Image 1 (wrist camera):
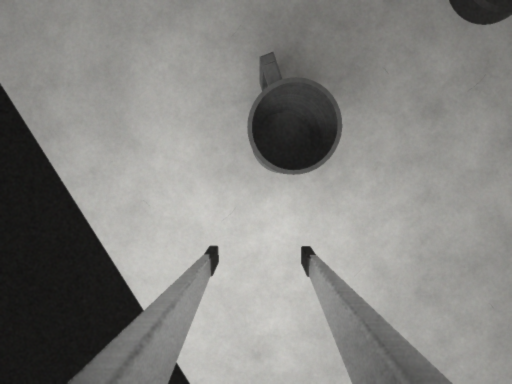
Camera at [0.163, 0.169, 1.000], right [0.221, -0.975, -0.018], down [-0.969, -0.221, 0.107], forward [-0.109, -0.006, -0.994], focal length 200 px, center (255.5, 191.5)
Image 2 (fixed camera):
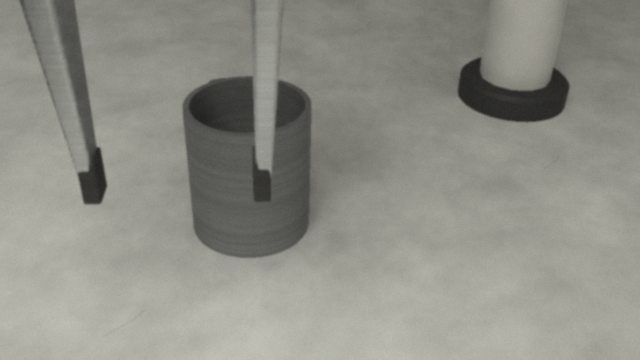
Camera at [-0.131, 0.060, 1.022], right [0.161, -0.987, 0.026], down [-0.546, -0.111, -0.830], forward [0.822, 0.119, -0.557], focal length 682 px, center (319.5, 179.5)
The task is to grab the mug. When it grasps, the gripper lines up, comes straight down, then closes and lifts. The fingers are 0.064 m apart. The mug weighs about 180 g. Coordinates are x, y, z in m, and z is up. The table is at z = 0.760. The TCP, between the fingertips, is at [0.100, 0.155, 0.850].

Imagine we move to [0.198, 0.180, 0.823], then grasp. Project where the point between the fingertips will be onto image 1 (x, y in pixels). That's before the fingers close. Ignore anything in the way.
[257, 128]

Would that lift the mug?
Yes

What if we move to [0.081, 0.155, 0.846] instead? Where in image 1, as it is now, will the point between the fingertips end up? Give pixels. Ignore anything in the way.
[254, 273]

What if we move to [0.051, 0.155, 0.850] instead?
[246, 311]
